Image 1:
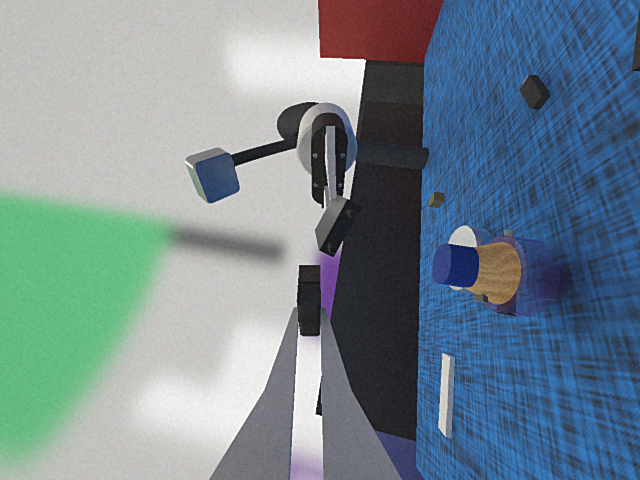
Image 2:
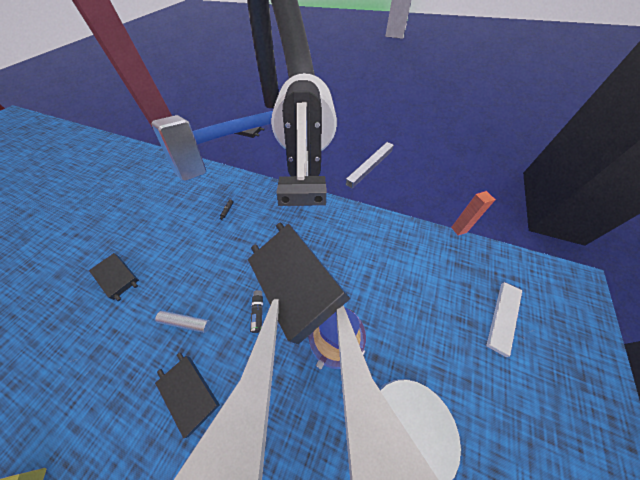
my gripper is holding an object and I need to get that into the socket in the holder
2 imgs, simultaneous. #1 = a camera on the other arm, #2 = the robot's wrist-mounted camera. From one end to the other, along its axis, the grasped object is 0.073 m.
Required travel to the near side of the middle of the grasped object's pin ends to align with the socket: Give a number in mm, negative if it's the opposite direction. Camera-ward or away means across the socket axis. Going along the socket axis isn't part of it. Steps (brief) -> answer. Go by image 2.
Image 2: leading end at [266, 236], socket at [301, 199]
Image 1: leading end at [342, 232], socket at [310, 283]
Let g be the gap along the axis, d the offset away from image 2's camera, and s the offset to the right in image 2
s ≈ -21.2 mm
In image 2 it looks 26.3 mm out along the axis: 0.58 g + 0.81 d + 0.09 s = 26.3
In image 1 it looks 28.7 mm out along the axis: 0.81 g + 0.13 d - 0.58 s = 28.7
Solving: g = 16.6 mm, d = 23.0 mm
Answer: 23.0

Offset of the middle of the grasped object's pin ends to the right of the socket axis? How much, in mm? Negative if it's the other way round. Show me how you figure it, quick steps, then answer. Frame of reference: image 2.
Leading end at [266, 236], socket at [301, 199]
Gap along the axis ≈ 16.8 mm
Pushed straight in, it lands at [269, 220]
Its miss has a component of 29.5 px left
Scale that way ≈ 1.39 px/mm
Offset = 29.5 / 1.39 = 21.2 mm
Answer: -21.2

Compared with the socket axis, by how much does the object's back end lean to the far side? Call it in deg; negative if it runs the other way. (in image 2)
-9

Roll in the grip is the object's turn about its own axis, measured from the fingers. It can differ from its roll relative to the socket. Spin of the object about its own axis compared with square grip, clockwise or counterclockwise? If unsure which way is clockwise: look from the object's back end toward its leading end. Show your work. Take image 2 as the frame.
Across its leading end, its midline runs from [251, 249] to [281, 222]
Square in the fingers, that would run from [247, 242] to [284, 229]
So it's rolled about 29° counterclockwise
Answer: Counterclockwise

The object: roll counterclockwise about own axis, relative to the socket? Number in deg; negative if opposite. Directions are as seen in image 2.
29
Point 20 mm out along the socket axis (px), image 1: [310, 258]
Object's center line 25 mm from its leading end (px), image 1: [336, 224]
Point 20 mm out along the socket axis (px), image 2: [301, 218]
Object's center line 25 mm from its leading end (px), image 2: [281, 258]
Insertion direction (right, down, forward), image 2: [-0.01, -0.69, 0.72]
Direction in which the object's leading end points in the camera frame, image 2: [-0.49, -0.56, 0.66]
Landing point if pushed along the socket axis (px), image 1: [345, 254]

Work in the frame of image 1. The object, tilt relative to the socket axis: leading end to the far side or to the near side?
Near side

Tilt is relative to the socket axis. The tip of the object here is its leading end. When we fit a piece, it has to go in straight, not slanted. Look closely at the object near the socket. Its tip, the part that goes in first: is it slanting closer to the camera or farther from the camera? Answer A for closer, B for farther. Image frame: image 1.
A
